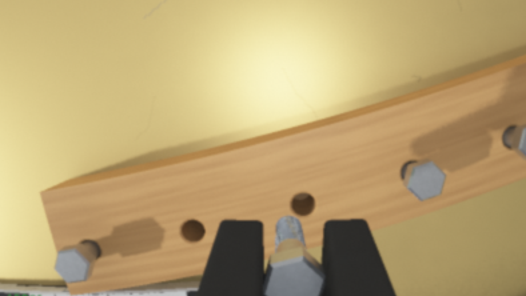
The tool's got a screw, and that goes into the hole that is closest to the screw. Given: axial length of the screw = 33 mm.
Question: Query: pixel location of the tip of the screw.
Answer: x=288, y=227
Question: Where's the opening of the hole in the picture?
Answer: x=303, y=204
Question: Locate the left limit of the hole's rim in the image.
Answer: x=291, y=204
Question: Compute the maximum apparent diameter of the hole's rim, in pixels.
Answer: 25 px
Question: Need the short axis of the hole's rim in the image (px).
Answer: 23 px
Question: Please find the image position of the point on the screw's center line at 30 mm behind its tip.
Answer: x=293, y=280
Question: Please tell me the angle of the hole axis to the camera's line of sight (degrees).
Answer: 13 degrees
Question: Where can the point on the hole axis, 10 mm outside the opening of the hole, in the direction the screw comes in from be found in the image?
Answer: x=306, y=214
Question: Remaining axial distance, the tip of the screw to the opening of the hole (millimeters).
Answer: Can't tell exactly from nearly end-on: probably 17 to 32 mm. A side view would settle it.
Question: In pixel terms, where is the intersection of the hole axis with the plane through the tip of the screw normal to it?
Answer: x=310, y=233
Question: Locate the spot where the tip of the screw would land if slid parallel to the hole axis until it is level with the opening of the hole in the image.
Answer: x=285, y=199
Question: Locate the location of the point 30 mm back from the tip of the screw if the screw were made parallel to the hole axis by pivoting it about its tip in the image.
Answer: x=293, y=280
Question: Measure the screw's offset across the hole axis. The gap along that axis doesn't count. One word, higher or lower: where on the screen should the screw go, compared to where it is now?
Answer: lower
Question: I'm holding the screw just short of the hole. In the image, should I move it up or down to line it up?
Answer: down
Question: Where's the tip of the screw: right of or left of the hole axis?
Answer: Left
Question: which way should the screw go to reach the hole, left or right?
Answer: right
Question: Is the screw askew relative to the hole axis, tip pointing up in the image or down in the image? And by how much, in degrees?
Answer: 0 degrees
